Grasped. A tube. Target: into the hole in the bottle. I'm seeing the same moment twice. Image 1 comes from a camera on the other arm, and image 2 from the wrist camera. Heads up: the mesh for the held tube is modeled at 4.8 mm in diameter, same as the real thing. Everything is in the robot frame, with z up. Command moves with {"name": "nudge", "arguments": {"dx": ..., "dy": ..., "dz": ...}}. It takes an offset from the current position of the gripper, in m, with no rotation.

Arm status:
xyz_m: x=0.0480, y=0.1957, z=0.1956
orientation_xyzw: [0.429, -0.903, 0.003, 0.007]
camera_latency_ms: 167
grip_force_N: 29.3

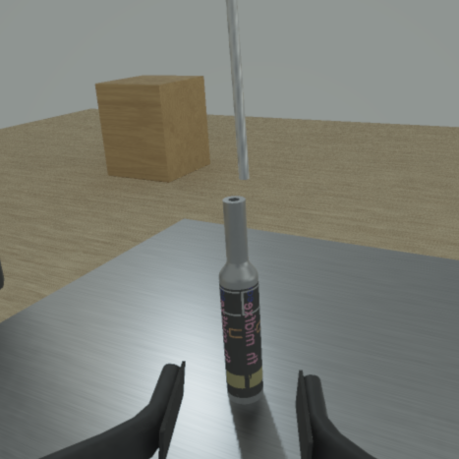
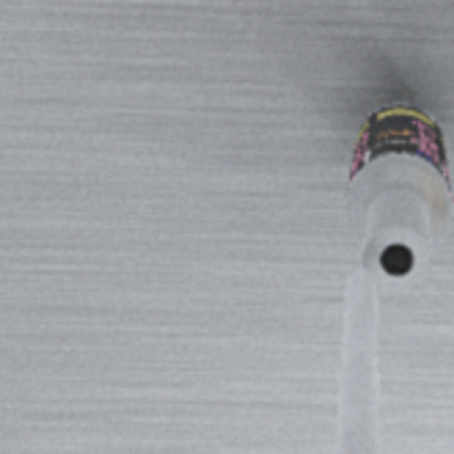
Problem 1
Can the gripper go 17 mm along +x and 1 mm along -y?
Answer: {"name": "nudge", "arguments": {"dx": 0.0170, "dy": -0.0010, "dz": 0.0000}}
